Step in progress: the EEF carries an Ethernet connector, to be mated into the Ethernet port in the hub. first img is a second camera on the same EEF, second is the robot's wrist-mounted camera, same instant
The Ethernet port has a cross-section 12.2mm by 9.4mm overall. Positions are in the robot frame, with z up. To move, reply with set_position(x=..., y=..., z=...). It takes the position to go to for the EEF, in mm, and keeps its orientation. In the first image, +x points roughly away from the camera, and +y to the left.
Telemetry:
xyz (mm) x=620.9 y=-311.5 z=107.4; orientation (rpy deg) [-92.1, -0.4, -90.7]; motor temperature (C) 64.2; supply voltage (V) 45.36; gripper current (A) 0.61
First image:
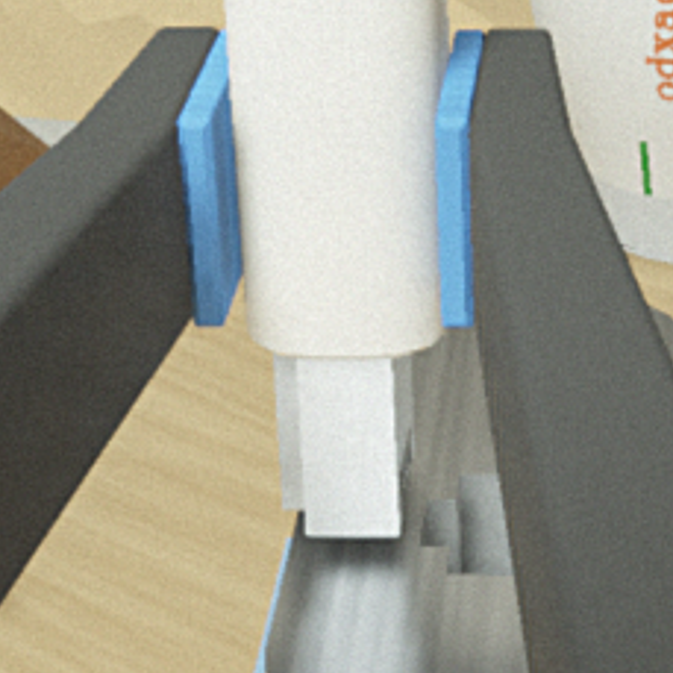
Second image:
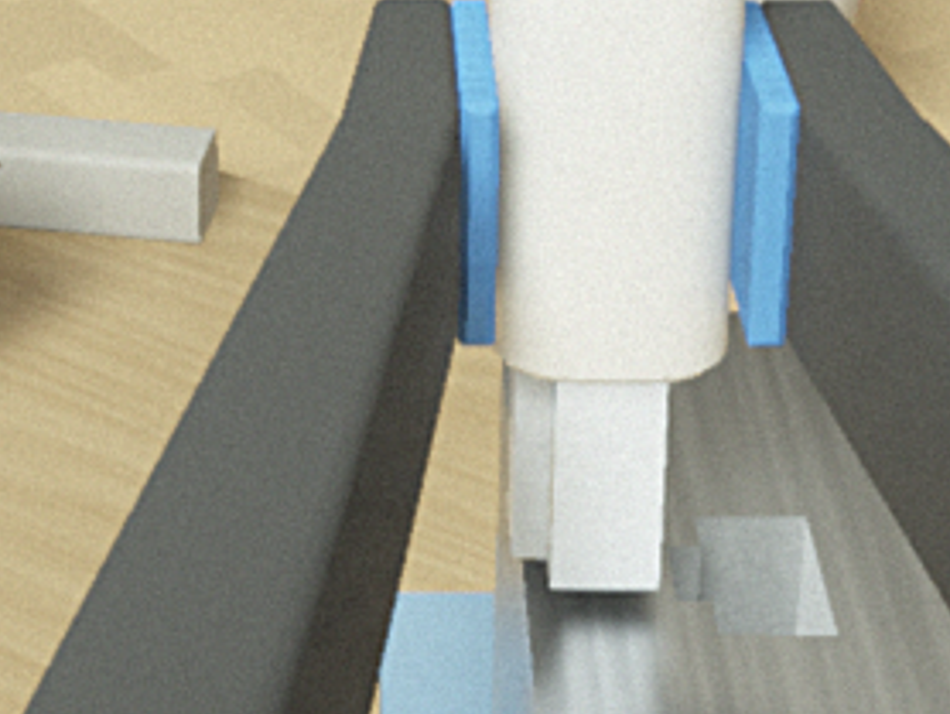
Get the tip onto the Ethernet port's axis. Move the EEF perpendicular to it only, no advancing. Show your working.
Now at x=620.9 y=-311.5 z=107.4
Move by x=-2.0 y=-10.4 z=0.0
x: 620.9 - 2.0 = 618.9
y: -311.5 - 10.4 = -321.9
z: 107.4 + 0.0 = 107.4
So: set_position(x=618.9, y=-321.9, z=107.4)
